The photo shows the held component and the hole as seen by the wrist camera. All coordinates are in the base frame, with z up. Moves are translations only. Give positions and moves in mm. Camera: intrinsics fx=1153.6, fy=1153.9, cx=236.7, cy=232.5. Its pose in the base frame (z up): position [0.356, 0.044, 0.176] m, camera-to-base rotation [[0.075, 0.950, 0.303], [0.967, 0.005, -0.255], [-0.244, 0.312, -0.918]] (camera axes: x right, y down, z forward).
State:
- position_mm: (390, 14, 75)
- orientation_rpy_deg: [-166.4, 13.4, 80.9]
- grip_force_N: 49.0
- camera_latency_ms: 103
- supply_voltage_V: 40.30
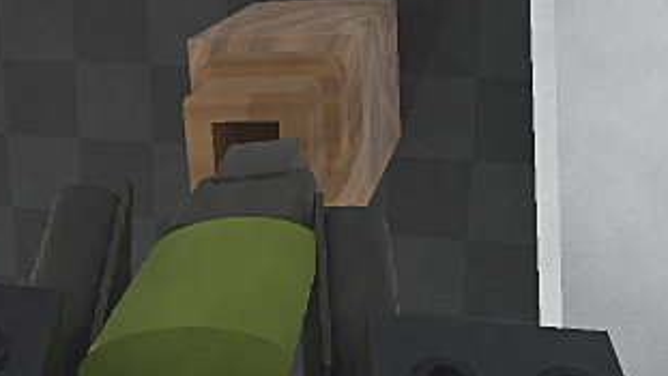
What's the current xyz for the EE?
(390, 14, 75)

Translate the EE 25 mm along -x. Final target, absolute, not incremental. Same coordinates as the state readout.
(365, 14, 75)

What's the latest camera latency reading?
103 ms
